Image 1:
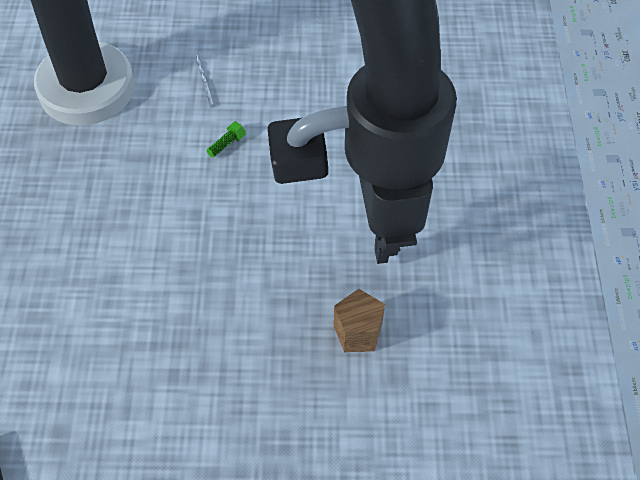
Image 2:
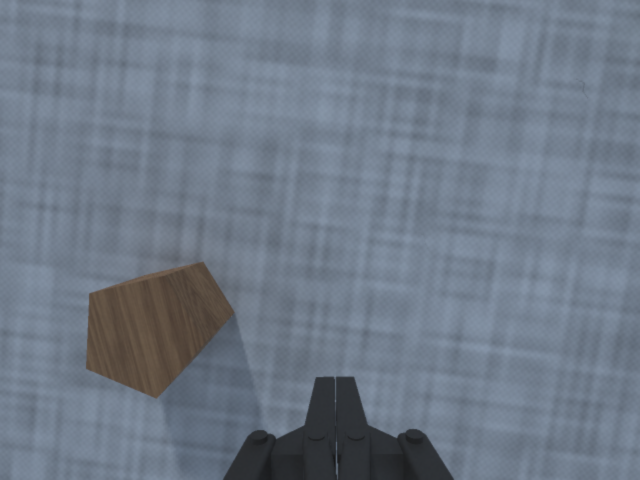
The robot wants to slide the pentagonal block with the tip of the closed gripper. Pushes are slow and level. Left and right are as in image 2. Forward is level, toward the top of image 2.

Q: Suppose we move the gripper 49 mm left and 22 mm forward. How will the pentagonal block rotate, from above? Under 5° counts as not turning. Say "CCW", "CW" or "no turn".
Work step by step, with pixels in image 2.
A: The push goes from (335, 388) to (202, 329).
In image 2, it goes mostly left.
The center of mass is at (165, 320). Projected to the push's height, it's at (171, 315).
The push's line passes through the center of mass.
Pushing left, through the center of mass, slides it with almost no turn.
Answer: no turn

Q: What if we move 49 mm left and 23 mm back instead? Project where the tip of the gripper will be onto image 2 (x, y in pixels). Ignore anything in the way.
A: (205, 445)

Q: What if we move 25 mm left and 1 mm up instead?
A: (267, 388)

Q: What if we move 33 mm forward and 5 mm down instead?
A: (335, 298)

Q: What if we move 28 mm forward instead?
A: (335, 314)

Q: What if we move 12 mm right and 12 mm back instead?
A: (366, 420)
